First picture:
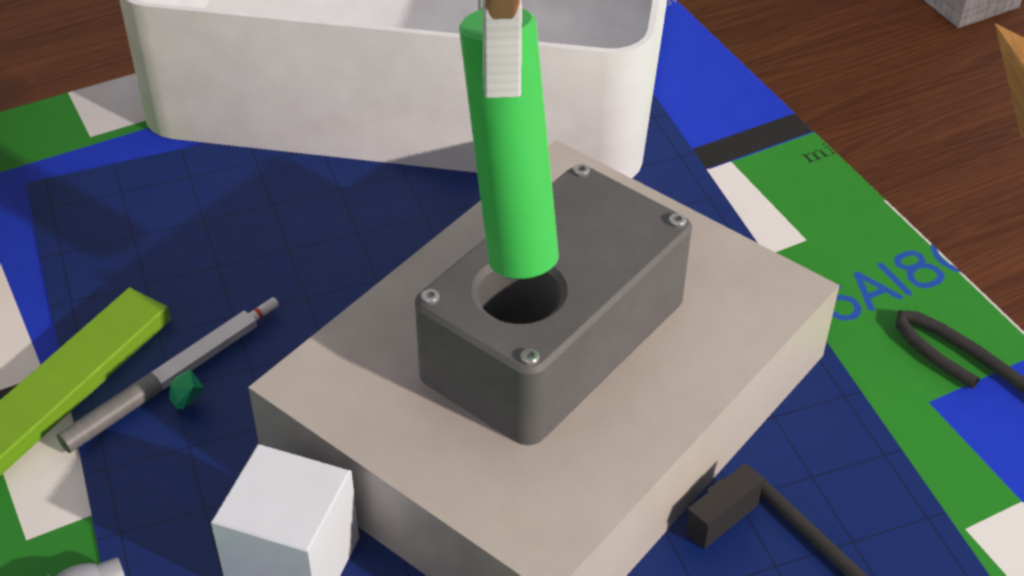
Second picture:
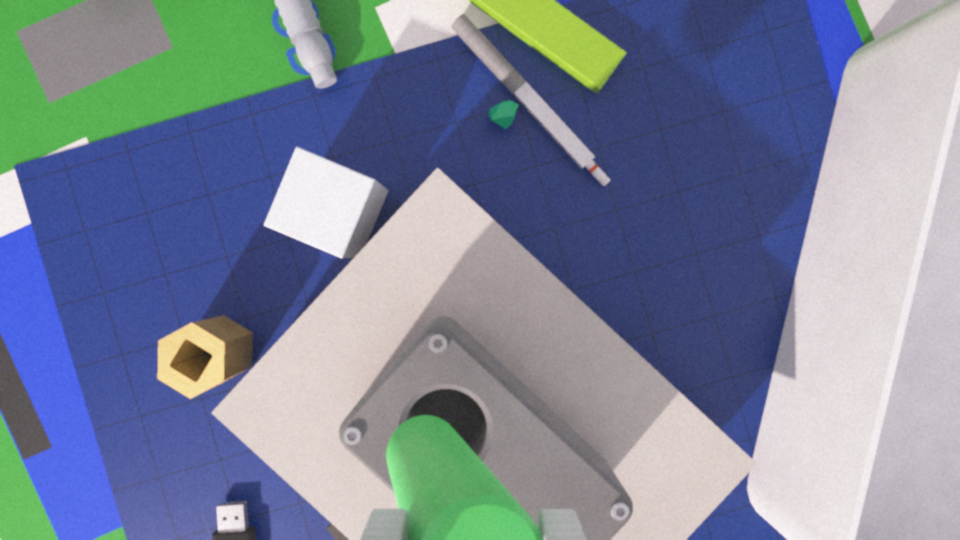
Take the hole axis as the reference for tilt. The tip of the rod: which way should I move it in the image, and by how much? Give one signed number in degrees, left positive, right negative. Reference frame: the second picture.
-10°
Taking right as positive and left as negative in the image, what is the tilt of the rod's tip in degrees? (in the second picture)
-10°
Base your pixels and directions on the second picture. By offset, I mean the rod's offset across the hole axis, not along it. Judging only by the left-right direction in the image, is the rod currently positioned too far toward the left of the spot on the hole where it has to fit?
Yes
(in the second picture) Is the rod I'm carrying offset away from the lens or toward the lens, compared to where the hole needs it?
It's offset away from the lens.
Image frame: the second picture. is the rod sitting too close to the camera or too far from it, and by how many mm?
too far from the camera, 1.9 mm
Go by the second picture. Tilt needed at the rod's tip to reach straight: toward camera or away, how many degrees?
Toward, 8°
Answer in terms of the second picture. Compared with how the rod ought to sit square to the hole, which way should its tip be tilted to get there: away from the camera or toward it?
Toward it
